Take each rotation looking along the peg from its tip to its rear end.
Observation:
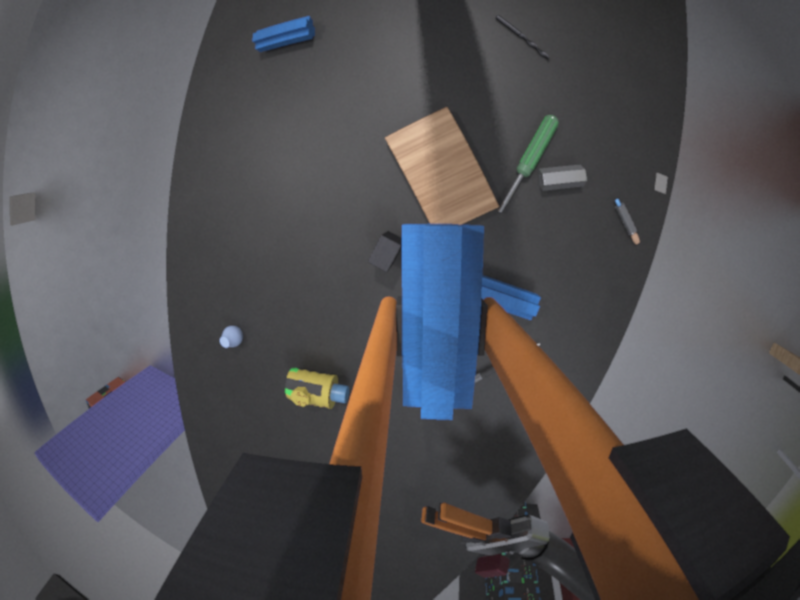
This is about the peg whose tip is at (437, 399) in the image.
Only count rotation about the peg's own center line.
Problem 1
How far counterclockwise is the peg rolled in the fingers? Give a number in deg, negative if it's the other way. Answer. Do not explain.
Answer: +6
